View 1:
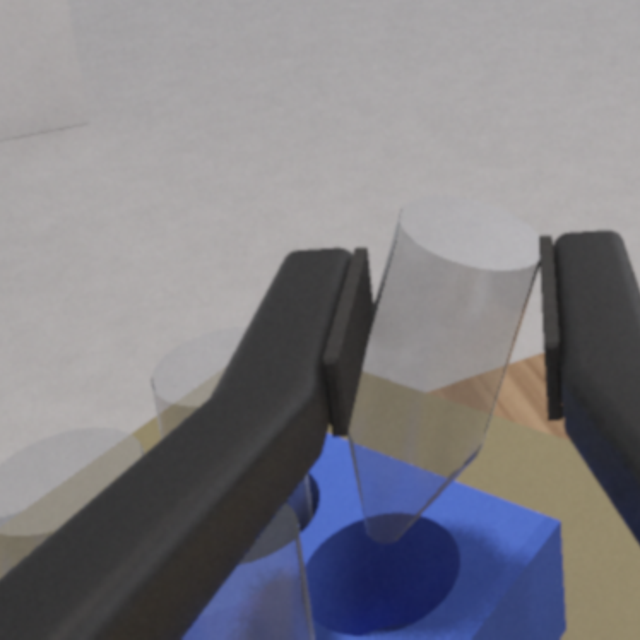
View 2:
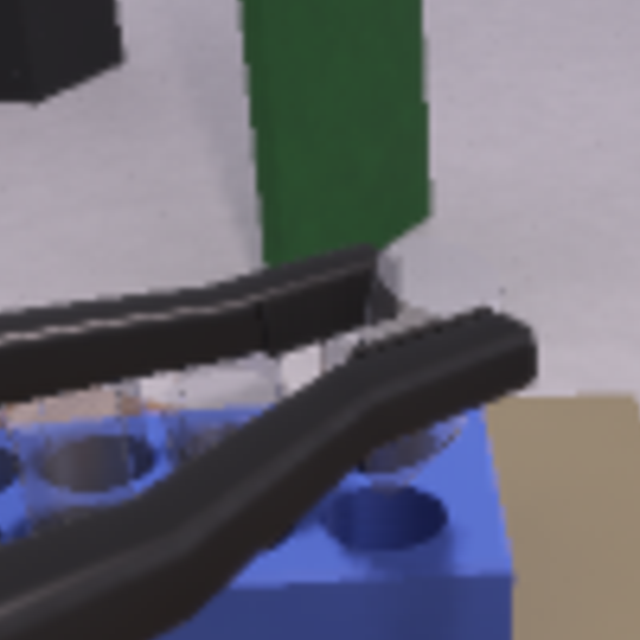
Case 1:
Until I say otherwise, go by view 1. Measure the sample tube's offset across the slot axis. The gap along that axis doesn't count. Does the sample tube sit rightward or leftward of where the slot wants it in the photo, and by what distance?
Rightward, 1 mm
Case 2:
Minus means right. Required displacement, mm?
1 mm
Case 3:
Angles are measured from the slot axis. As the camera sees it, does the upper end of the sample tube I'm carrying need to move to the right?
No
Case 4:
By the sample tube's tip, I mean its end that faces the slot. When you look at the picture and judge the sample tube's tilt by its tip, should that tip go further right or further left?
The tip should go further right.
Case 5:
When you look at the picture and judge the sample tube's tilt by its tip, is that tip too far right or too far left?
The tip is too far left.
